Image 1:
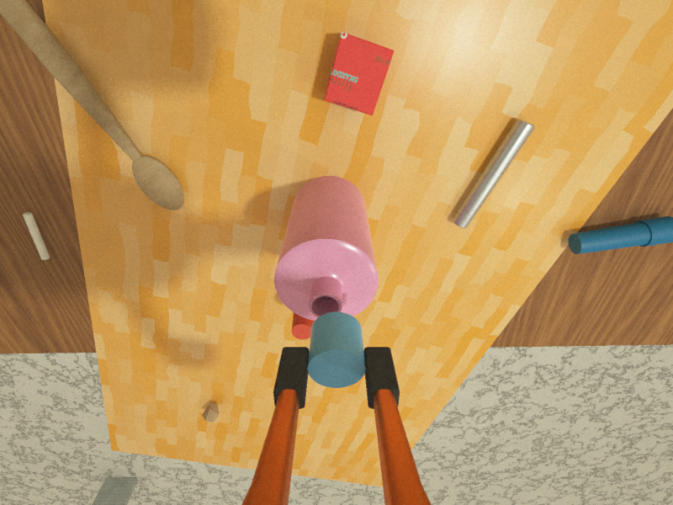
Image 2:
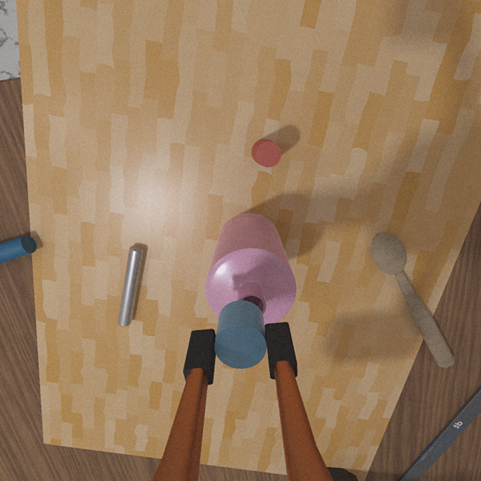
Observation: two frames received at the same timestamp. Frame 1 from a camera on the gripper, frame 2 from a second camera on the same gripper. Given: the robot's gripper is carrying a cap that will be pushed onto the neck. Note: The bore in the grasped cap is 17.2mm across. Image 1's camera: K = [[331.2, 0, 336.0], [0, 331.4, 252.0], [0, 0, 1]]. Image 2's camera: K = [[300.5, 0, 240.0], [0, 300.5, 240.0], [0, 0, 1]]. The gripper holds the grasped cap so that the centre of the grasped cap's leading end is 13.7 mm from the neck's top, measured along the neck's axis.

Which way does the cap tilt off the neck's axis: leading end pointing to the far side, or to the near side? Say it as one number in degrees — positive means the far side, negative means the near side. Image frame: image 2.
0
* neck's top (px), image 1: (325, 307)
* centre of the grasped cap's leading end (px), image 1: (336, 330)
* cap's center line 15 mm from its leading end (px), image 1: (336, 358)
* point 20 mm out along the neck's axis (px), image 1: (324, 339)
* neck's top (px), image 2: (251, 306)
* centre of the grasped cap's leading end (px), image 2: (241, 320)
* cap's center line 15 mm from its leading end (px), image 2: (240, 339)
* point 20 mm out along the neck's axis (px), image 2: (252, 328)
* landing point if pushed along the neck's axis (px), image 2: (241, 305)
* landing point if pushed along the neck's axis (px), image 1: (336, 309)
